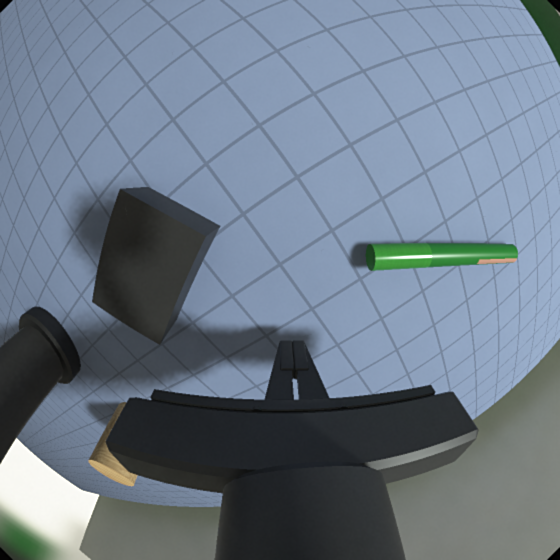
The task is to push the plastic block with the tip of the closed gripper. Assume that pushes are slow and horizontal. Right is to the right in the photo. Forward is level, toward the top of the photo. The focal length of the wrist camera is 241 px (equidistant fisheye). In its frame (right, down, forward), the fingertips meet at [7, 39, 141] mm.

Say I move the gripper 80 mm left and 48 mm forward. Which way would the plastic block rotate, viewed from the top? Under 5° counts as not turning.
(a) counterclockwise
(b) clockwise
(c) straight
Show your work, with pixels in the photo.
The push goes from [291, 345] to [150, 271].
In the photo, it goes mostly left.
The center of mass is at [149, 265]. Projected to the push's height, it's at [144, 268].
The push's line passes through the center of mass.
Pushing left, through the center of mass, slides it with almost no turn.
Answer: c

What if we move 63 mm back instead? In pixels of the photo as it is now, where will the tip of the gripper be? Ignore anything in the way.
[289, 409]

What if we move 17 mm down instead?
[290, 329]
